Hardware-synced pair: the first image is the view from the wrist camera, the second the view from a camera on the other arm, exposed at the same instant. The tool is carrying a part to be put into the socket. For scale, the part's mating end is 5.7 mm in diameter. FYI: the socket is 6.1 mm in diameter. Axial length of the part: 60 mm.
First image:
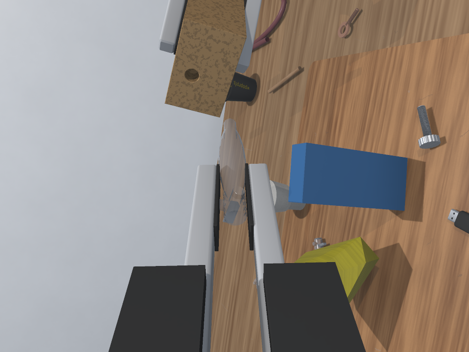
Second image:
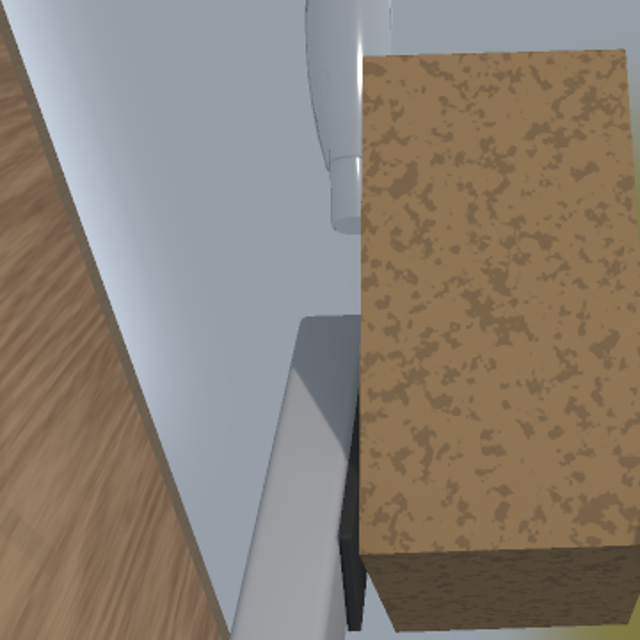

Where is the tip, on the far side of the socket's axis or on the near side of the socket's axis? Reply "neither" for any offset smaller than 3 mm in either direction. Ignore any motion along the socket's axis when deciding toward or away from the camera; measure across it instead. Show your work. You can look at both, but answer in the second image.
The second image: tip at (354,225), socket at (535,159)
The first image: tip at (229,123), socket at (191,75)
Let g be the gap along the axis, d the offset away from the second image's camera, and s the offset to the right in the second image
s ≈ -21.4 mm
In the second image it looks -7.2 mm out along the axis: 0.88 g - 0.47 d - 0.03 s = -7.2
In the first image it looks 18.1 mm out along the axis: 0.46 g + 0.89 d - 0.04 s = 18.1
Solving: g = 1.1 mm, d = 18.8 mm
Answer: Far side
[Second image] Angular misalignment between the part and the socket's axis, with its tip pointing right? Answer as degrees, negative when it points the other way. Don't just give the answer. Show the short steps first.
Tip at (354,225)
30 mm back along its center line: (348,16)
If it were straight, that would be at (356,18)
The difference has a component of 7.0 px left
At about 7.67 px/mm, that's 7.0 / 7.67 = 0.9 mm
Its rear end leans asin(0.9 / 30) = 2° that way, so its tip points right
Answer: 2
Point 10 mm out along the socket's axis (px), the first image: (190,87)
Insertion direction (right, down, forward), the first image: [-0.01, -0.66, 0.75]
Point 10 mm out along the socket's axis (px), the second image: (532,81)
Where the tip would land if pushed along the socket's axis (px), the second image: (354,232)
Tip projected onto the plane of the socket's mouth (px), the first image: (229,122)
